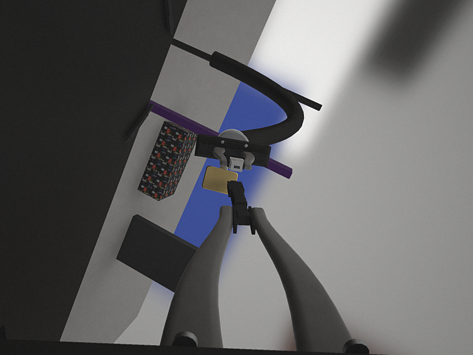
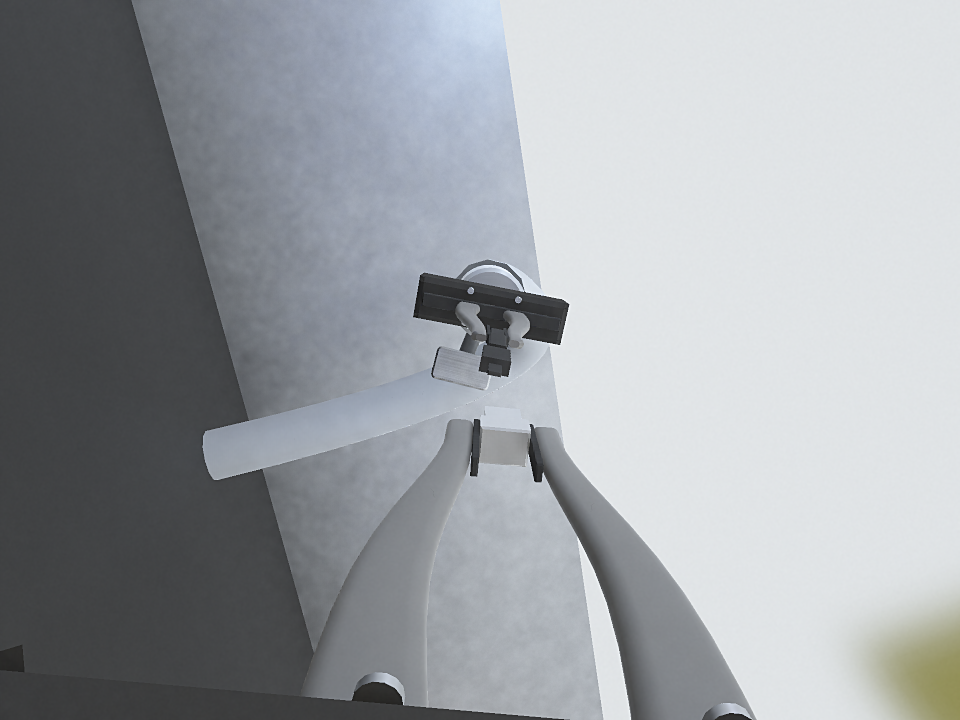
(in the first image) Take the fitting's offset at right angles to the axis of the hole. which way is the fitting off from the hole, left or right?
left

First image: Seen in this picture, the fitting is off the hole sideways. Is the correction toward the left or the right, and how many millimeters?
Toward the right, 4 mm

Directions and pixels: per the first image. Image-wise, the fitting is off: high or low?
Low

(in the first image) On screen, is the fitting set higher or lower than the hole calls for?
lower

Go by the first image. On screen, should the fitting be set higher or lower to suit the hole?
higher

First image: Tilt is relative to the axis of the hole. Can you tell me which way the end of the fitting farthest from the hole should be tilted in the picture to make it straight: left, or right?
Left
